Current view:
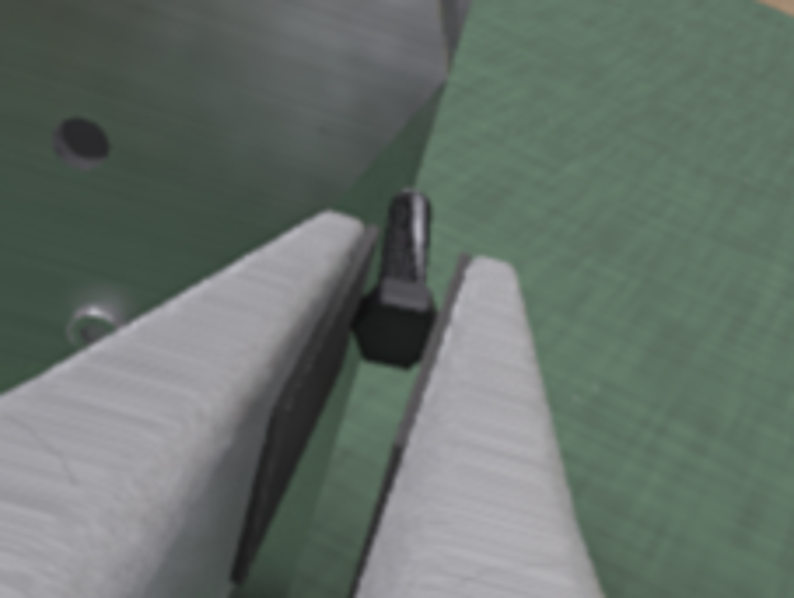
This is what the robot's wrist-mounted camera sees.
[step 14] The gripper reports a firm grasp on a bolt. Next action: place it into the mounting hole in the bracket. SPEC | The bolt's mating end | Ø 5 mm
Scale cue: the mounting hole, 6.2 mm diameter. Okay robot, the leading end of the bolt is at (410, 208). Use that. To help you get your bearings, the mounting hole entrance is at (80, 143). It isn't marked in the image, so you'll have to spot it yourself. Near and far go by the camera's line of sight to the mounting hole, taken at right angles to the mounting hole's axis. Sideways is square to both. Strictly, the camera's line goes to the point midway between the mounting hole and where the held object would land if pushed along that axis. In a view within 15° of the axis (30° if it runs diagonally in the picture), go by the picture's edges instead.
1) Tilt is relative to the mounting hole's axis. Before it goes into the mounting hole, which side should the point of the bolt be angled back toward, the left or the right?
It should be angled back toward the right.
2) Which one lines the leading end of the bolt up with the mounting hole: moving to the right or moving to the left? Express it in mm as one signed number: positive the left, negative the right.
34.5
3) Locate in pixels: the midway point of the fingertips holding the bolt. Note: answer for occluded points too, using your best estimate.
(400, 311)
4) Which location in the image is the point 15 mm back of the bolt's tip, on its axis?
(403, 269)
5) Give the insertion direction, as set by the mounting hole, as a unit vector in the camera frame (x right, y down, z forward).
[-0.07, -0.40, 0.92]
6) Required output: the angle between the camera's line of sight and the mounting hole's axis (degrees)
29 degrees
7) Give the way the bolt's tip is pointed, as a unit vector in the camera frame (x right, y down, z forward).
[-0.13, -0.42, 0.90]
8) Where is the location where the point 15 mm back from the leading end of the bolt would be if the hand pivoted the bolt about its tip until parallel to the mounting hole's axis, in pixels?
(393, 266)
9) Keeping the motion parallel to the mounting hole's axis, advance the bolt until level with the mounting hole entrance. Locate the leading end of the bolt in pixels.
(411, 203)
